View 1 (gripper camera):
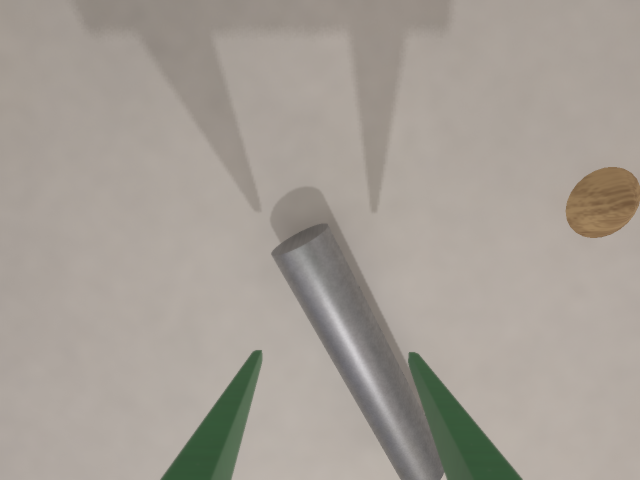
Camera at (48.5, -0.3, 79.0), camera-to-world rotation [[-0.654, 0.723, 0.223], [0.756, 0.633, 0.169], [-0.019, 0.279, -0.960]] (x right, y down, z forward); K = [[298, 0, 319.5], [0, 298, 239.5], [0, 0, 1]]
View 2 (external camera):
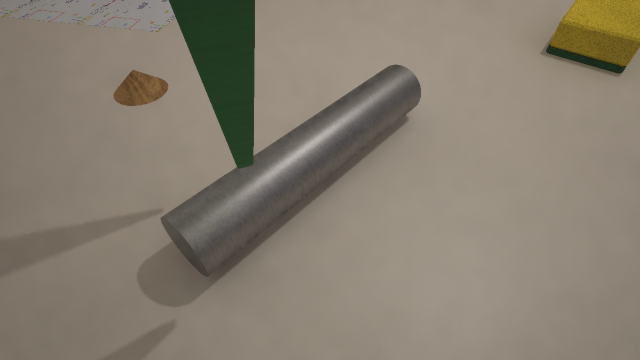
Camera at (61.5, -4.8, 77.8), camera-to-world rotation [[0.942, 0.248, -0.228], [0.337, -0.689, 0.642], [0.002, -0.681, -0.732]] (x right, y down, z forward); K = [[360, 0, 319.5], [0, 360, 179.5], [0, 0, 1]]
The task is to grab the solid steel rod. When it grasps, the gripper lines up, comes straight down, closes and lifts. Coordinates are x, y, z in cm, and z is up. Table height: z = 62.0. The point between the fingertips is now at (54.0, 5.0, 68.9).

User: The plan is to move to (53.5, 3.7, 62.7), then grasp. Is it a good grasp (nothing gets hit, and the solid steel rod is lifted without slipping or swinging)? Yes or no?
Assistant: No

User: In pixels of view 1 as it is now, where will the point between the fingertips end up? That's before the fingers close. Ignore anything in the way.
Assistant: (320, 268)

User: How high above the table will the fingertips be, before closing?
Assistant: 0.7 cm

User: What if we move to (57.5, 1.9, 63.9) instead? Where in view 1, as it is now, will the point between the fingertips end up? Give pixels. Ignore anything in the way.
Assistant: (249, 305)

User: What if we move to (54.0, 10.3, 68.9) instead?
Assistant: (426, 425)
